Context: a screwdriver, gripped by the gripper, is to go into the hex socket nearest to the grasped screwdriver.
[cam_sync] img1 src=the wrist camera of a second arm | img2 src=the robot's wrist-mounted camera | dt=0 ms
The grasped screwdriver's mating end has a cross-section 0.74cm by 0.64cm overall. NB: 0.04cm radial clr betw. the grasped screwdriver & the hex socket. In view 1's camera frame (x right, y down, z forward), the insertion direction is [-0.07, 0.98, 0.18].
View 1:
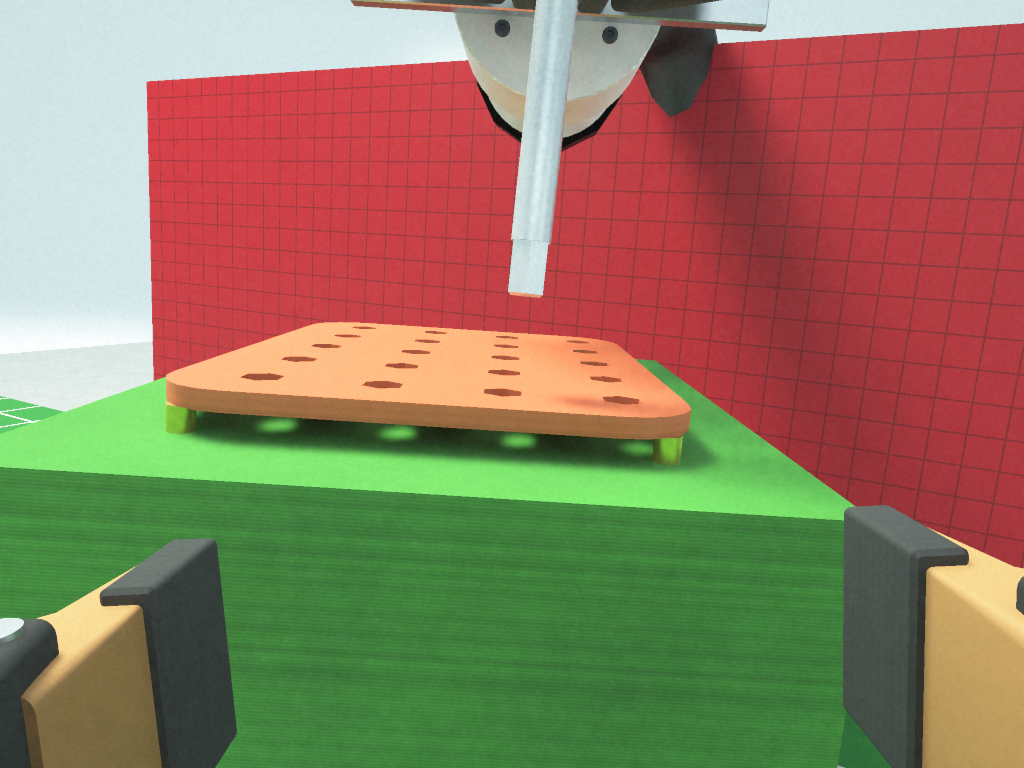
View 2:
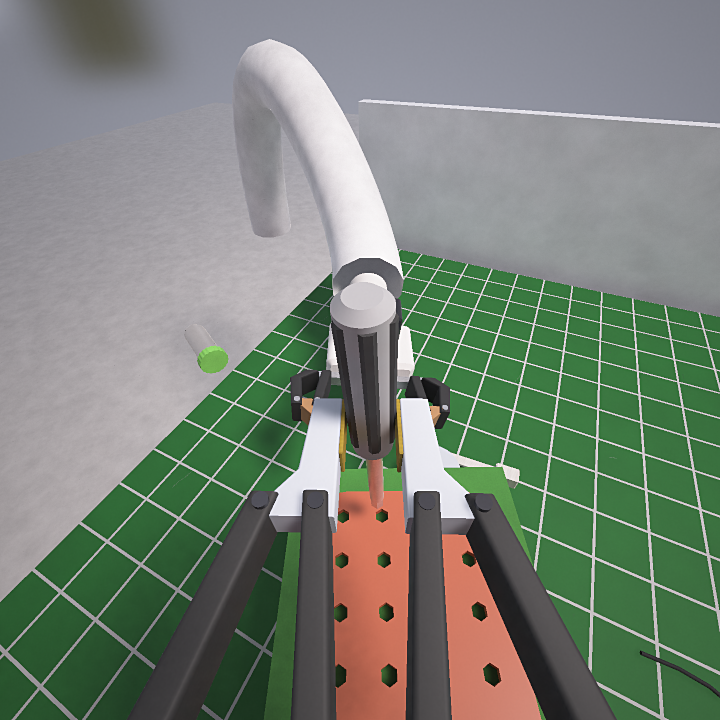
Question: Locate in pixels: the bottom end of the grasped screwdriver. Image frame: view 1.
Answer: [525, 296]
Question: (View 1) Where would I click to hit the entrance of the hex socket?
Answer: [502, 392]
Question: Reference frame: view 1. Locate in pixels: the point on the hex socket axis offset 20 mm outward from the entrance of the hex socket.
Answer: [509, 286]
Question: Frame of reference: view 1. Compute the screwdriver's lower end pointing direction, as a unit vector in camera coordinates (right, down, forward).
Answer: [-0.11, 0.99, 0.09]
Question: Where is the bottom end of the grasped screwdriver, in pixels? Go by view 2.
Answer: [377, 502]
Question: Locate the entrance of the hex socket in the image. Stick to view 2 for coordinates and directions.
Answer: [381, 515]
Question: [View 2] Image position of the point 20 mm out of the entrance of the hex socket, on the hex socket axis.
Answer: [382, 500]
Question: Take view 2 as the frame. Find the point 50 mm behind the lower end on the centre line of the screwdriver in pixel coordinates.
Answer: [374, 463]
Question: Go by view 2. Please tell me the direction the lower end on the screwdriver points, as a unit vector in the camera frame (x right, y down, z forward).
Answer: [0.06, 0.65, 0.76]
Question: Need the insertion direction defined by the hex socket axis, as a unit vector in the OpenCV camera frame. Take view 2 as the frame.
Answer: [0.02, 0.71, 0.71]
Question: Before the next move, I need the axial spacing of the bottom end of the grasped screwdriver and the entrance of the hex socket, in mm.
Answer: 18 mm
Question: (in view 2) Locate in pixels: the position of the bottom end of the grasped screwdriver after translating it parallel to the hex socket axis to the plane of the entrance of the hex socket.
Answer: [376, 515]
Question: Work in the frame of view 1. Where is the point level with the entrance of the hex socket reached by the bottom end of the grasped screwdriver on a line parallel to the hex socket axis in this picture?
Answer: [518, 393]
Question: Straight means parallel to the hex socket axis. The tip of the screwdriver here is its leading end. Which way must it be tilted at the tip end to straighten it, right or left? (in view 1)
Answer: right
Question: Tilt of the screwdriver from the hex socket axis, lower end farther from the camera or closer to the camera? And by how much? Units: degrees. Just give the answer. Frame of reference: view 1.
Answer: Closer, 5°
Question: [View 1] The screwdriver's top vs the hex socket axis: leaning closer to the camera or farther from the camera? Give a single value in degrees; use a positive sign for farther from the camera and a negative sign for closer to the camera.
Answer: 5
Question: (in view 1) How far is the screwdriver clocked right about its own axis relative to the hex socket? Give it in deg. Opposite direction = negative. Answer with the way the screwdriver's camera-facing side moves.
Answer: -1
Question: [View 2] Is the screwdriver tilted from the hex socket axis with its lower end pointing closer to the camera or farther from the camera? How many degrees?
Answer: Farther, 5°
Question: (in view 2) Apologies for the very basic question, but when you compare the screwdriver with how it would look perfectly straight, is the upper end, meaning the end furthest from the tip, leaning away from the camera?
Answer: No
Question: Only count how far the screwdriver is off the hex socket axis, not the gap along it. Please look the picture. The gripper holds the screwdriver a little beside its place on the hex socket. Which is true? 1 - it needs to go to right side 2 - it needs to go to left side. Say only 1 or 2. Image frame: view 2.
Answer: 1
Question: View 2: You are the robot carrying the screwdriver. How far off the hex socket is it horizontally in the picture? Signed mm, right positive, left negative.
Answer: -3 mm
